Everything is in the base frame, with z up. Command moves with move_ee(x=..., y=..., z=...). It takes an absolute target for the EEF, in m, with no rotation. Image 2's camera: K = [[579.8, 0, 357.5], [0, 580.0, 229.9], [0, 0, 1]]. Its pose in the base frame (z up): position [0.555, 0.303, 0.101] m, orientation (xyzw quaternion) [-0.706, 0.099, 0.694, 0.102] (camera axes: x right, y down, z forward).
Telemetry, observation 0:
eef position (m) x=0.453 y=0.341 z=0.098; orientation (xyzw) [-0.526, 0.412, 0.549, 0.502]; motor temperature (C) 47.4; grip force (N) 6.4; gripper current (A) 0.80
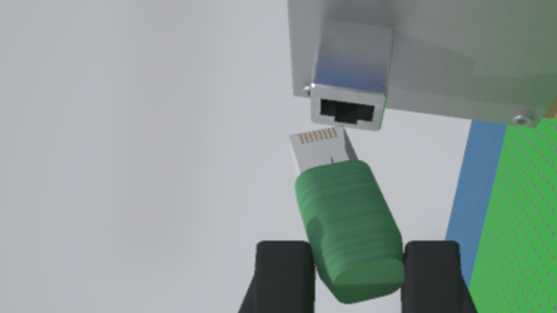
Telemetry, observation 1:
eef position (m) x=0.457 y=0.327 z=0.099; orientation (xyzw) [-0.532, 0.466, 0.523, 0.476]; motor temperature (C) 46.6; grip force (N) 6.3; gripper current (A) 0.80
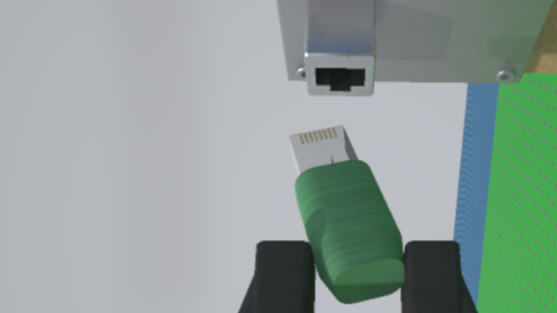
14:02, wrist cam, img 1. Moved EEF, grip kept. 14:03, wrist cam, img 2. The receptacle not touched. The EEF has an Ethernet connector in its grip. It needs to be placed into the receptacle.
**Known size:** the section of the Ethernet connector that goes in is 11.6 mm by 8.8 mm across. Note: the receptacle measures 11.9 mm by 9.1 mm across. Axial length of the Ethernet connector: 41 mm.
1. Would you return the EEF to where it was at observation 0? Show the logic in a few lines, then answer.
Now at x=0.457 y=0.327 z=0.099
Move by x=-0.004 y=0.014 z=-0.001
x: 0.457 - 0.004 = 0.453
y: 0.327 + 0.014 = 0.341
z: 0.099 - 0.001 = 0.098
So: move_ee(x=0.453, y=0.341, z=0.098)
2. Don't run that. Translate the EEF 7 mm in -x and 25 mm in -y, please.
move_ee(x=0.450, y=0.302, z=0.099)
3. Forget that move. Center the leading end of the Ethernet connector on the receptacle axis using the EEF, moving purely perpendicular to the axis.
move_ee(x=0.451, y=0.326, z=0.094)
